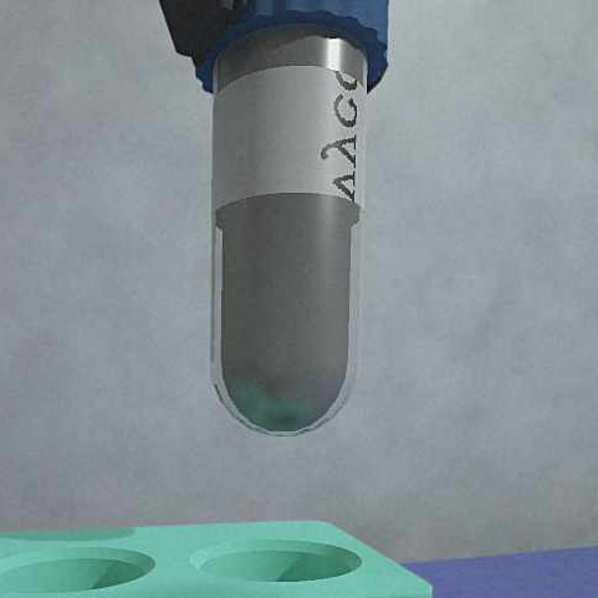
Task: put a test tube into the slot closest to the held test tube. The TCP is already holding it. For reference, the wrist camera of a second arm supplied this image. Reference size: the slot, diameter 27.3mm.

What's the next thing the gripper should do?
Move the test tube 1.6 mm left and 2.1 mm towards the camera. Then slide it straight in.
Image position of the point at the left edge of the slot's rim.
x=200, y=557
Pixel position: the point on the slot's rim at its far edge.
x=274, y=541
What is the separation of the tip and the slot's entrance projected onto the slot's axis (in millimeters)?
22.2
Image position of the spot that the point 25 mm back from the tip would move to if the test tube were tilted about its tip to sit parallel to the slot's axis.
x=280, y=296
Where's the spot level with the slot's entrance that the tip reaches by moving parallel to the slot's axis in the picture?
x=283, y=555
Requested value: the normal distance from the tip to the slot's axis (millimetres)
2.7
